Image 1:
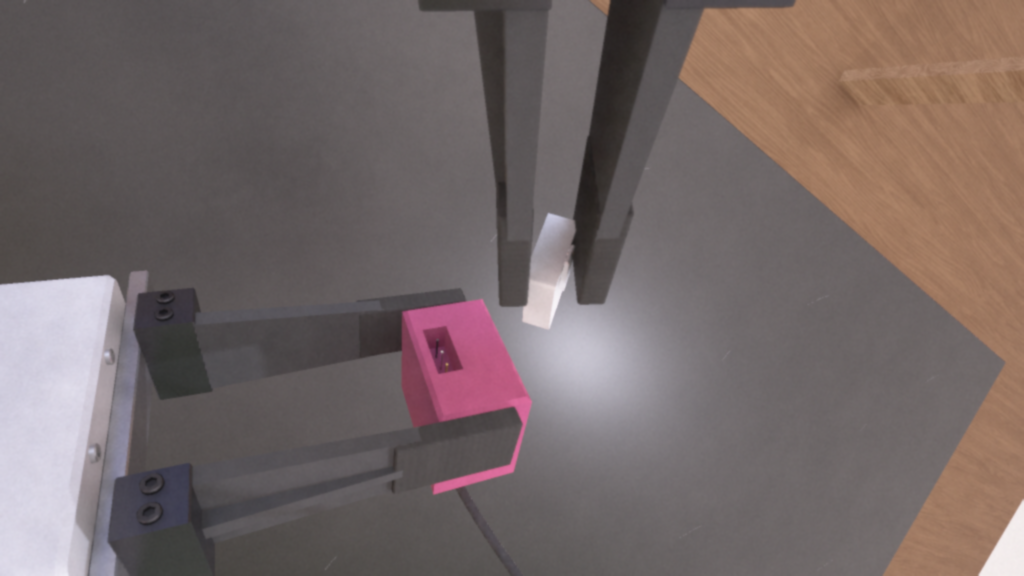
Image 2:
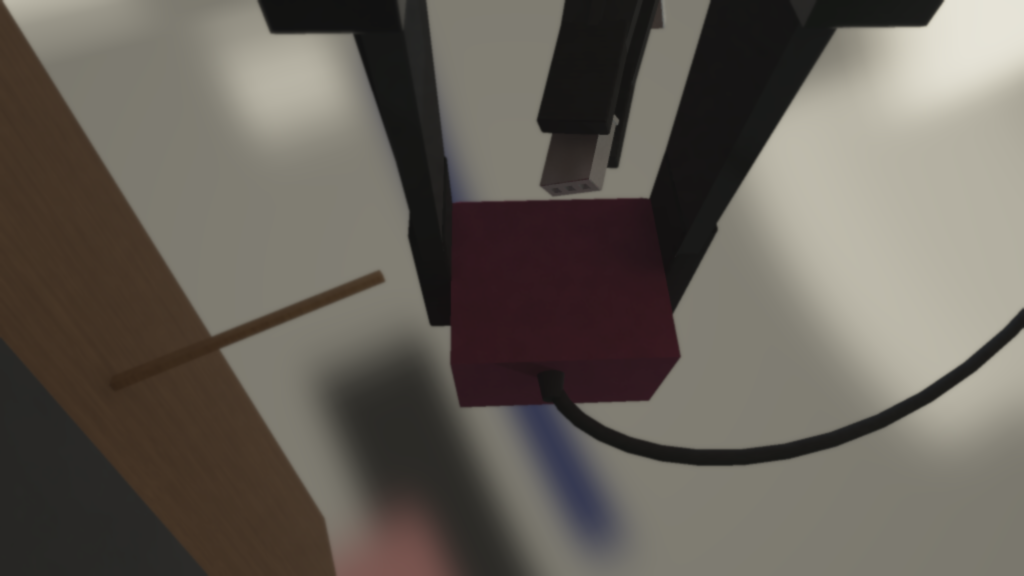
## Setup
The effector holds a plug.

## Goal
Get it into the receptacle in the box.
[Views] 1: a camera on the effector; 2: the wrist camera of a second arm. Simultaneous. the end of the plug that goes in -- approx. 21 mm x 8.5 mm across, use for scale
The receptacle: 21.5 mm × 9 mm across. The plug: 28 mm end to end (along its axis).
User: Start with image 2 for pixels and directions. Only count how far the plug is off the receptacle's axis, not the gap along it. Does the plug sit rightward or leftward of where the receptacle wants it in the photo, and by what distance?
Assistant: Rightward, 10.4 mm
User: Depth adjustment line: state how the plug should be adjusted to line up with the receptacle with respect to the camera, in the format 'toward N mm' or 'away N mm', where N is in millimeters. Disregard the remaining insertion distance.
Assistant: toward 29.6 mm
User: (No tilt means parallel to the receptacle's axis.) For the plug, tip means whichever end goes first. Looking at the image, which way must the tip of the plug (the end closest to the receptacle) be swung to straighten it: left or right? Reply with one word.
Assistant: right
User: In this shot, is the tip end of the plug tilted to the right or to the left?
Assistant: It's tilted to the left.
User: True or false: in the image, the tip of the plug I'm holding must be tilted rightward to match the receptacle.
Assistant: True
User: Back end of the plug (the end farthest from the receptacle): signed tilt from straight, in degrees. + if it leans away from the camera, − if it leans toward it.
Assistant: -12°
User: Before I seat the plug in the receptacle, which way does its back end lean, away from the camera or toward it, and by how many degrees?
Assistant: Toward the camera, by 12 degrees.
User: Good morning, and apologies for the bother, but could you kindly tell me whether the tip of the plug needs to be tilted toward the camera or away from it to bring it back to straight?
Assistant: Toward
